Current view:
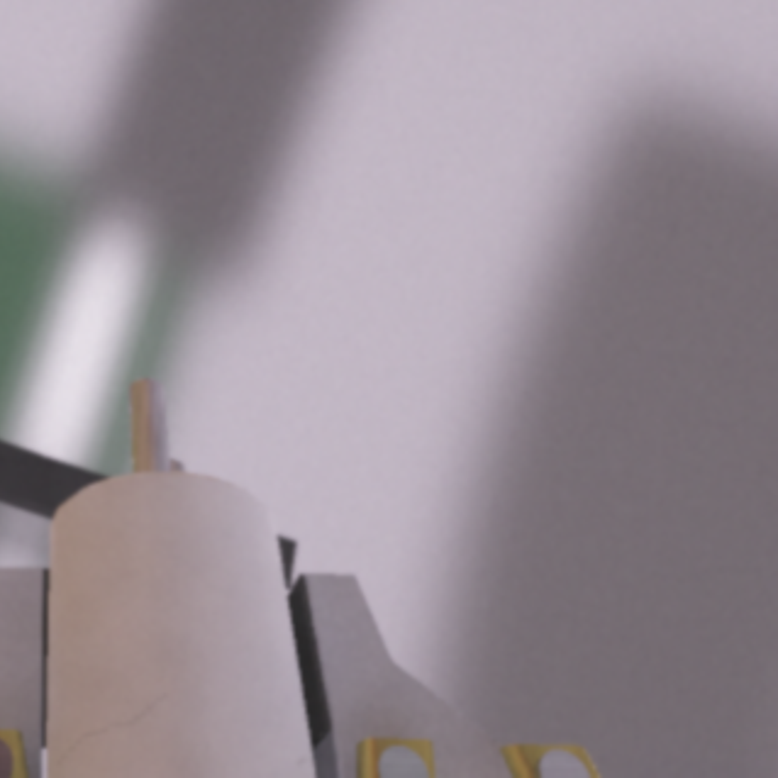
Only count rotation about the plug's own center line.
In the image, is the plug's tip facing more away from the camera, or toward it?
Away

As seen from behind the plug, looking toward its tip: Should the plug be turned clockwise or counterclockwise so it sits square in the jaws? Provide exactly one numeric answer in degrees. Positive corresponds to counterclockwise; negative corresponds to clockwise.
-14

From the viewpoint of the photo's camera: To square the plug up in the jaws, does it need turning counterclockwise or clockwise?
Clockwise

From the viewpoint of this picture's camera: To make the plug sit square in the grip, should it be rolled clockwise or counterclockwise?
Clockwise
